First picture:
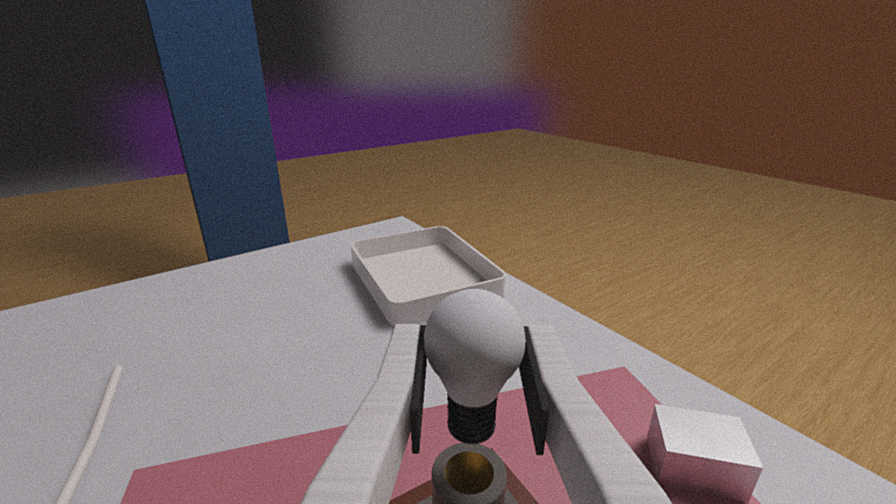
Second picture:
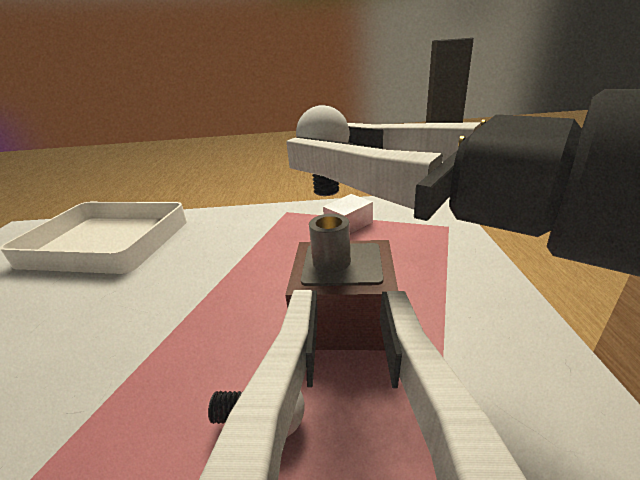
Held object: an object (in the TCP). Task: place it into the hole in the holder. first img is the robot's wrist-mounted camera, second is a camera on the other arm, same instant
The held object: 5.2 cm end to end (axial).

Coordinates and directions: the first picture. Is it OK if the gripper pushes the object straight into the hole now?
Yes. It's lined up and straight, so guide it straight in.

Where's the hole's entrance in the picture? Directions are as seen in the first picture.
(469, 471)

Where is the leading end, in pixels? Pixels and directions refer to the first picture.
(471, 426)

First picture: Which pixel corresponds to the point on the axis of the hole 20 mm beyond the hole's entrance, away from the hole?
(470, 431)

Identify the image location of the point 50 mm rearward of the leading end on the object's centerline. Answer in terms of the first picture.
(475, 301)

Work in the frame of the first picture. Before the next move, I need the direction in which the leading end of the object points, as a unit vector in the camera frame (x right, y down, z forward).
[0.00, 0.91, 0.42]

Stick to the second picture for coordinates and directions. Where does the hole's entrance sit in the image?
(328, 222)

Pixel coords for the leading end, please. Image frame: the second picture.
(326, 191)

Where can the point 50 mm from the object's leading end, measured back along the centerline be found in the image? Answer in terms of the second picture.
(321, 109)

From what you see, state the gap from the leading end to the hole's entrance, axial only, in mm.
22.2 mm

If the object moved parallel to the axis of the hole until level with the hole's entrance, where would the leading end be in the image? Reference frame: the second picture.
(328, 222)

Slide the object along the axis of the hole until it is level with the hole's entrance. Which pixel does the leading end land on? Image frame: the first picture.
(469, 471)
